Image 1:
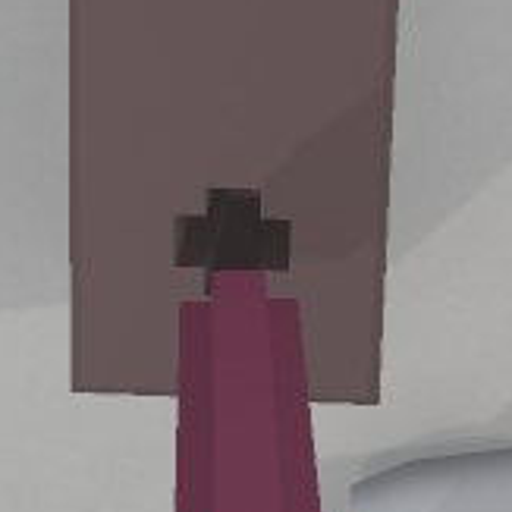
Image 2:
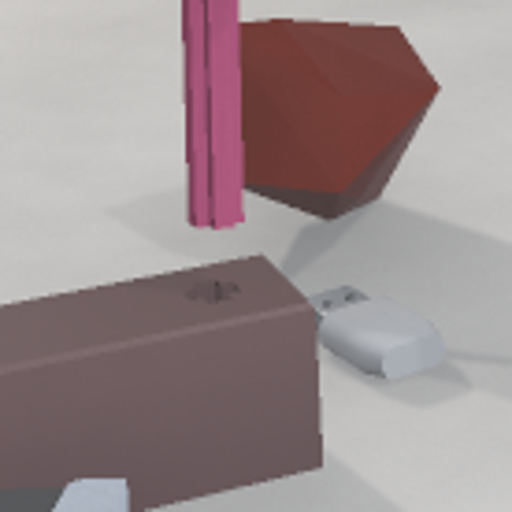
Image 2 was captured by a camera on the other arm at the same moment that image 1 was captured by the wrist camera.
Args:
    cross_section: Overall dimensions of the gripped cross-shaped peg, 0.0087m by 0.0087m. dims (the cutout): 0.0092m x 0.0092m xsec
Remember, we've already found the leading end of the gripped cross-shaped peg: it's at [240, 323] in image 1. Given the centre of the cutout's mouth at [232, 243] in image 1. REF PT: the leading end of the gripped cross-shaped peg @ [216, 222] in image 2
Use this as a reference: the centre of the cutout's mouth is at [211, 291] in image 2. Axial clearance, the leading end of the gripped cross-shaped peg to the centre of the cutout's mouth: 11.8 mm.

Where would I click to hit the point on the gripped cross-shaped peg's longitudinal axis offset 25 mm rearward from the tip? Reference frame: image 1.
[247, 501]
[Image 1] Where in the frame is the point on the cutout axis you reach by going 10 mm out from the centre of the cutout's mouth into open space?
[221, 288]
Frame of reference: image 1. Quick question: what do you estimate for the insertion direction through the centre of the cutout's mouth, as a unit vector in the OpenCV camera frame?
[0.00, -0.30, 0.96]
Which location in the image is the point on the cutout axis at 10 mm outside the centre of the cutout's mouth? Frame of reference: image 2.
[208, 237]
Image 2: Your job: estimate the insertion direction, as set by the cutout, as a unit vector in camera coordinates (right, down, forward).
[0.03, 0.96, 0.29]
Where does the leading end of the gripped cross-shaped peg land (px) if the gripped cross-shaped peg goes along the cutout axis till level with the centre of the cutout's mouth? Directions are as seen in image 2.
[220, 285]
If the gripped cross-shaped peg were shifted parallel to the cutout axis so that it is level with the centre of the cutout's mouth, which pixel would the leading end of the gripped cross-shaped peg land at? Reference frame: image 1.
[251, 268]
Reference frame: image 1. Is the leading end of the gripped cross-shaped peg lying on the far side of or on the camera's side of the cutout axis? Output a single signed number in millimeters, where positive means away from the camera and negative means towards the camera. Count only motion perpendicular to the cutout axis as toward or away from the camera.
1.7
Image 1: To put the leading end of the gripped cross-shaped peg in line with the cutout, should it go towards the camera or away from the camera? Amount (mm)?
towards, 1.7 mm
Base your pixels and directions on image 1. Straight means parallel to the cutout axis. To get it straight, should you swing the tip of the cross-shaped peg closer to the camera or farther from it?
farther
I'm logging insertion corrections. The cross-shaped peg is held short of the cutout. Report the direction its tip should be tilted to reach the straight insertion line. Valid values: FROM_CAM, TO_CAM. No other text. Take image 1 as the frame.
FROM_CAM
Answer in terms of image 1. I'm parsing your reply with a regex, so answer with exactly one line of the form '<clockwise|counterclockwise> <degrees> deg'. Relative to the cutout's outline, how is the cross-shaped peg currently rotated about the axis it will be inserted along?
counterclockwise 2.7 deg
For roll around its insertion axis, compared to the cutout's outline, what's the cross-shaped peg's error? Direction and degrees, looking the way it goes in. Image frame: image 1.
Counterclockwise 2.7°
